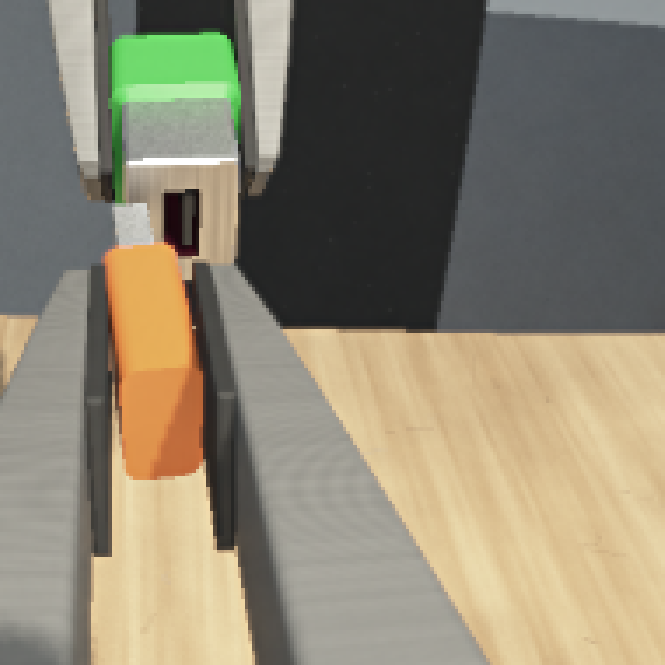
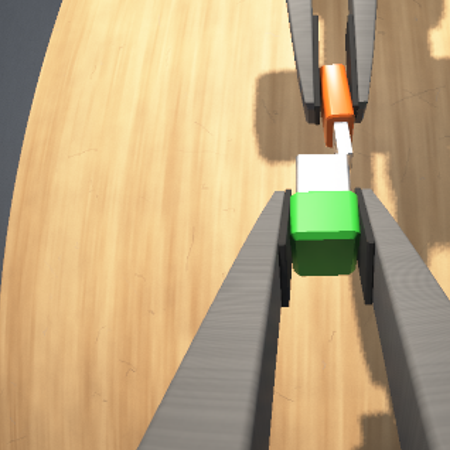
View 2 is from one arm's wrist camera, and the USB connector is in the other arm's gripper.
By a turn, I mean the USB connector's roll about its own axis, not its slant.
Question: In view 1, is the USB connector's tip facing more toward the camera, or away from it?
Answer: Away
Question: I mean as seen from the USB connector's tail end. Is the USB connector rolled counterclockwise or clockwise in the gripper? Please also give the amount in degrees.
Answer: 0°
